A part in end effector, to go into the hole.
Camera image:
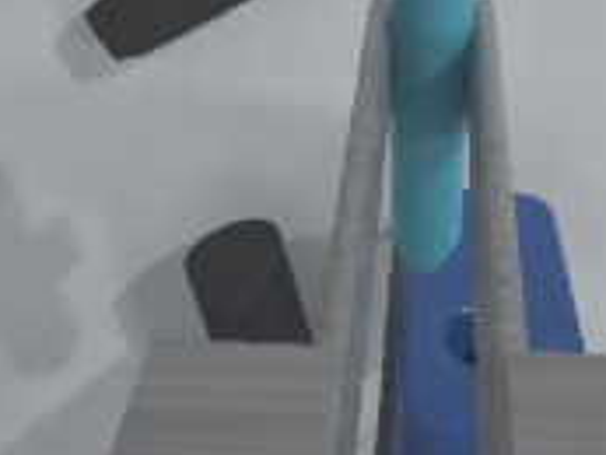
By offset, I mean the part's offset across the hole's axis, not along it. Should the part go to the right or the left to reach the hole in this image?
The right
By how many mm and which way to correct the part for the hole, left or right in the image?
10 mm right
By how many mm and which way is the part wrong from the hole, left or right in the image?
10 mm left
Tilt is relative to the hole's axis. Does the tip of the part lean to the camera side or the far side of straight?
It leans to the far side, by 11°.
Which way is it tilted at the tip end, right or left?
right
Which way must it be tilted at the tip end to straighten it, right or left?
left
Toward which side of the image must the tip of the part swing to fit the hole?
Left
